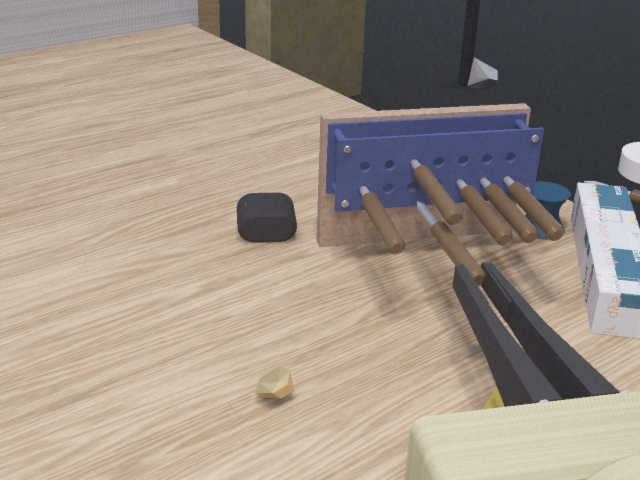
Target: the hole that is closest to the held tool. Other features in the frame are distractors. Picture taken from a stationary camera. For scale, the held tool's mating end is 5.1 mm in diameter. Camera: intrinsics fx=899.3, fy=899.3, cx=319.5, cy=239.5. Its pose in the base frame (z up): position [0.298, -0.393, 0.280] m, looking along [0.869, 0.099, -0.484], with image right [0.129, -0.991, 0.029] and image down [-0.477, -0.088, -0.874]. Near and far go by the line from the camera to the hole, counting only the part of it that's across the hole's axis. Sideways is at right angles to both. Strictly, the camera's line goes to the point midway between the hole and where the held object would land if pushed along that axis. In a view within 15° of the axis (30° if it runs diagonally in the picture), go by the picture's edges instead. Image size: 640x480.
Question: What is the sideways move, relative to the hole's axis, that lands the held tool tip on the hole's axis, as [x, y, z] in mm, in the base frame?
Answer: [0.8, -2.2, 1.5]
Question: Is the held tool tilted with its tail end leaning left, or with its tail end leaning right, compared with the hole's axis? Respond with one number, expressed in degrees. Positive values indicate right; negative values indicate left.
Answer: 2
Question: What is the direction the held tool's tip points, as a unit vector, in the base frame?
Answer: [0.94, 0.35, -0.04]
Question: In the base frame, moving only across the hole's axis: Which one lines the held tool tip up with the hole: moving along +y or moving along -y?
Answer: -y
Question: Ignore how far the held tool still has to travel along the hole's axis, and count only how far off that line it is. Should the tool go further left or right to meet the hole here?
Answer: right
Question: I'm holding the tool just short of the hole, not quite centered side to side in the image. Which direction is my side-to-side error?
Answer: Leftward.
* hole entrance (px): x=412, y=187
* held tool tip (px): x=417, y=201
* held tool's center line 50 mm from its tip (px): x=446, y=239
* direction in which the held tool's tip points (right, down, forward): [-0.22, -0.44, 0.87]
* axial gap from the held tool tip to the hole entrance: 16.8 mm
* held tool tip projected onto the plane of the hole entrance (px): x=408, y=189
